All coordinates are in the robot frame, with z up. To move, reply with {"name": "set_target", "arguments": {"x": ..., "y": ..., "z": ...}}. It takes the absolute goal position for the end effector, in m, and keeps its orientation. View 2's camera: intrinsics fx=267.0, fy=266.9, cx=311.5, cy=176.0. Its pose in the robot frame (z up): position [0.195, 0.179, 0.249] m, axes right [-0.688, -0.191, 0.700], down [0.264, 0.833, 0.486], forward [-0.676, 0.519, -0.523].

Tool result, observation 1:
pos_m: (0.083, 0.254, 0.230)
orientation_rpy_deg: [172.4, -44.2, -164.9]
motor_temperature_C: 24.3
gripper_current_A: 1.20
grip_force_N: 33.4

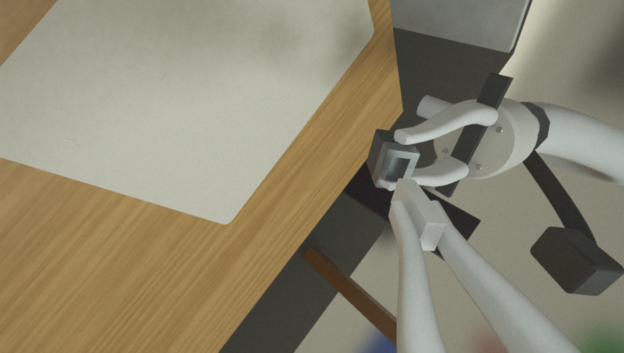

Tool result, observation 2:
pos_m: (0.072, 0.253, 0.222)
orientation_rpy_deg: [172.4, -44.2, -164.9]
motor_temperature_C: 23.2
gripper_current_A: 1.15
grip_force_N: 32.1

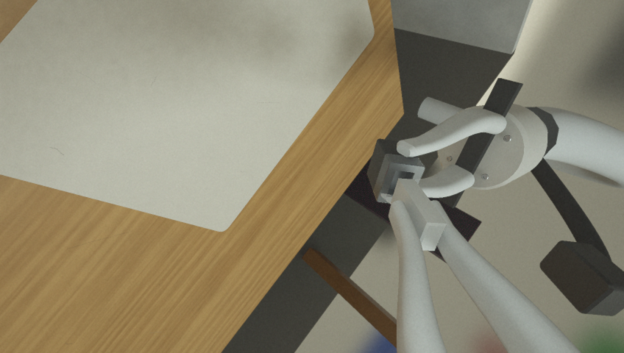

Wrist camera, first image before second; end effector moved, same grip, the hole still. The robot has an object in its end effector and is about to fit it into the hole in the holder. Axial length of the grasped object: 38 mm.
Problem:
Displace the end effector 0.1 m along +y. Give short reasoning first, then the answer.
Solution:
Now at (0.072, 0.253, 0.222)
Move by (0.000, 0.100, 0.000)
x: 0.072 + 0.000 = 0.072
y: 0.253 + 0.100 = 0.353
z: 0.222 + 0.000 = 0.222
Answer: {"name": "set_target", "arguments": {"x": 0.072, "y": 0.353, "z": 0.222}}

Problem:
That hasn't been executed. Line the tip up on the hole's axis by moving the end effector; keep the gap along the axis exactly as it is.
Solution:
{"name": "set_target", "arguments": {"x": 0.072, "y": 0.251, "z": 0.222}}
